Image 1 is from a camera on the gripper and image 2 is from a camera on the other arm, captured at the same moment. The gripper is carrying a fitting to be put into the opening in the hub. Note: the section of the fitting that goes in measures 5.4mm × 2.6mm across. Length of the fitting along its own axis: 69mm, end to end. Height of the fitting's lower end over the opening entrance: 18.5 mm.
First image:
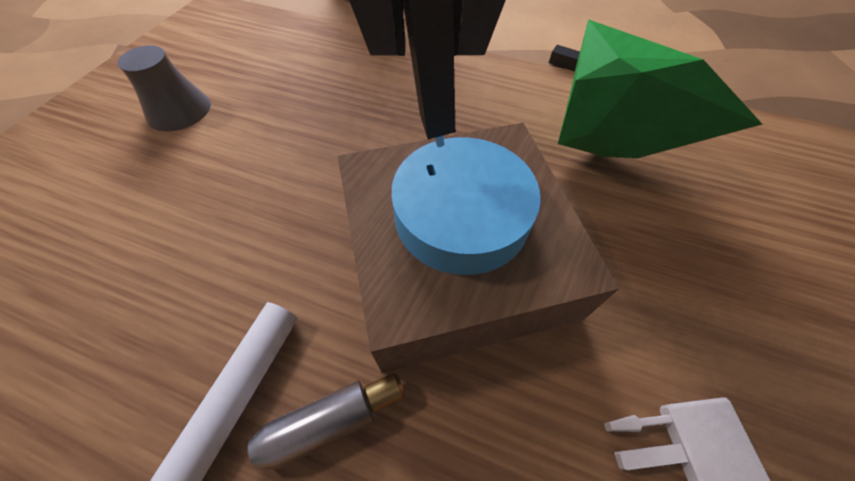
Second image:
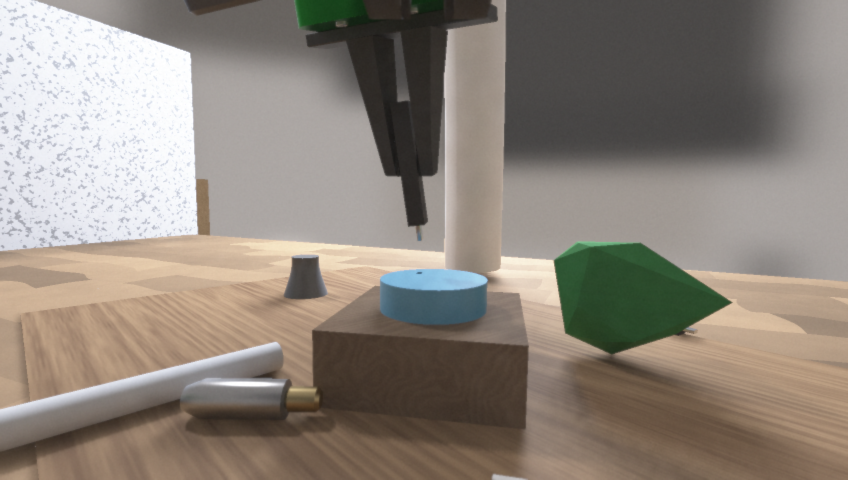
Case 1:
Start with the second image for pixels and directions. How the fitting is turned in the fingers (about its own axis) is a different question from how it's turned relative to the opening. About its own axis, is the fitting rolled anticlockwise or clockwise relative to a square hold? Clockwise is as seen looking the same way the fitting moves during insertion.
Anticlockwise
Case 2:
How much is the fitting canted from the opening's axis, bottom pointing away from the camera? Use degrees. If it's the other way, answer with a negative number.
6
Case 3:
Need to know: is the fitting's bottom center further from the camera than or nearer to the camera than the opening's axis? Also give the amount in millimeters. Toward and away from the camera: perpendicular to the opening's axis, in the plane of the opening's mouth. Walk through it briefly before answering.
The second image: bottom at [420, 239], opening at [419, 273]
The first image: bottom at [439, 140], opening at [431, 170]
Let g be the gap along the axis, d the offset away from the second image's camera, and s the offset to the right in the second image
s ≈ 0.4 mm
In the second image it looks 17.2 mm out along the axis: 0.98 g + 0.18 d = 17.2
In the first image it looks 9.4 mm out along the axis: 0.68 g + 0.66 d + 0.32 s = 9.4
Solving: g = 18.5 mm, d = -5.0 mm
Final answer: 5.0 mm nearer
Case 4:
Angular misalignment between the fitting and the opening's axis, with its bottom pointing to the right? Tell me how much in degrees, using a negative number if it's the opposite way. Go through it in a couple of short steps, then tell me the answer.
Bottom at [420, 239]
50 mm back along its center line: [406, 142]
If it were straight, that would be at [421, 142]
The difference has a component of 14.5 px to the left
At about 1.99 px/mm, that's 14.5 / 1.99 = 7.3 mm
Its back end leans asin(7.3 / 50) = 8° that way, so its bottom points to the right
Final answer: 8
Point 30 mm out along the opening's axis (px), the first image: [431, 102]
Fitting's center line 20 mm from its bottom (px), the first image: [434, 94]
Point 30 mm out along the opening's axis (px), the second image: [419, 217]
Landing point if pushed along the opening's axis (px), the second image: [420, 274]
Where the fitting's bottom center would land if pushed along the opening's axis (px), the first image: [437, 178]
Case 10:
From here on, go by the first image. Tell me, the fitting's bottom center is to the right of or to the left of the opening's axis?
Right
